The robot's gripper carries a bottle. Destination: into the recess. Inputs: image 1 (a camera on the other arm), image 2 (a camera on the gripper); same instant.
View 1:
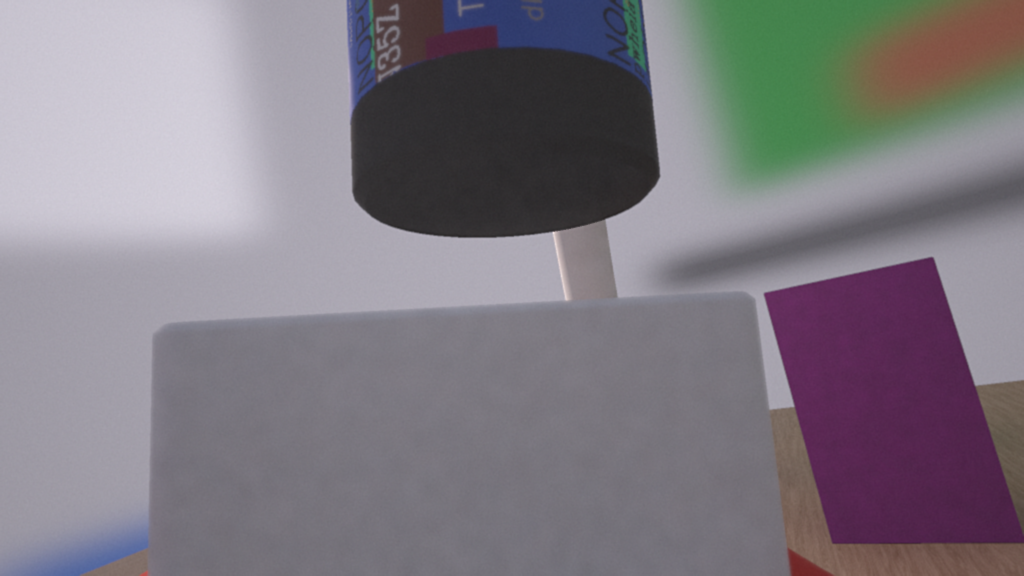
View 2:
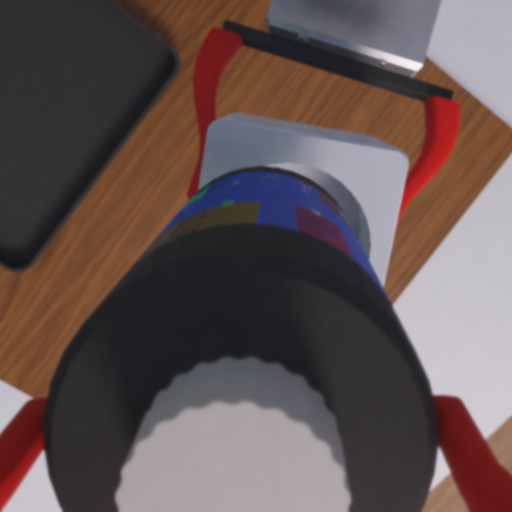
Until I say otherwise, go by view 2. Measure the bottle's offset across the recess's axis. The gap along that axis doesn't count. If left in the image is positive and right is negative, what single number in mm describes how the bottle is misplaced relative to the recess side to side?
+8.1 mm

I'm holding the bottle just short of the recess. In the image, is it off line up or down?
up

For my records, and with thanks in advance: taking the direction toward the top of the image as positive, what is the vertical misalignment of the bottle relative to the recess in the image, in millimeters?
+2.7 mm

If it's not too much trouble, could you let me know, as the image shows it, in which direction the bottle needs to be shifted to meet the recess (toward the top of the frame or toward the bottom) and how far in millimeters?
Toward the bottom of the frame, 2.7 mm
